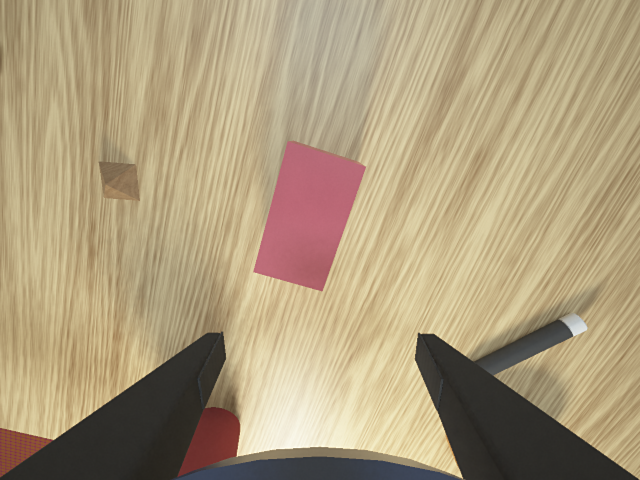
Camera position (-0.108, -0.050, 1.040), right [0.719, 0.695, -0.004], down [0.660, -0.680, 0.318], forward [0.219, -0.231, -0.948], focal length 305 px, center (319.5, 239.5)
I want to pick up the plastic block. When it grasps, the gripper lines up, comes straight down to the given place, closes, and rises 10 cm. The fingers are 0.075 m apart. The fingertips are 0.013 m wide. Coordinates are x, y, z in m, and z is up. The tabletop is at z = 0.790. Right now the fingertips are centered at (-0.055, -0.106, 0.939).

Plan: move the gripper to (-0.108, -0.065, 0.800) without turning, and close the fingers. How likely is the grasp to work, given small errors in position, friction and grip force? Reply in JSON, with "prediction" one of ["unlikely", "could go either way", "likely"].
{"prediction": "could go either way"}
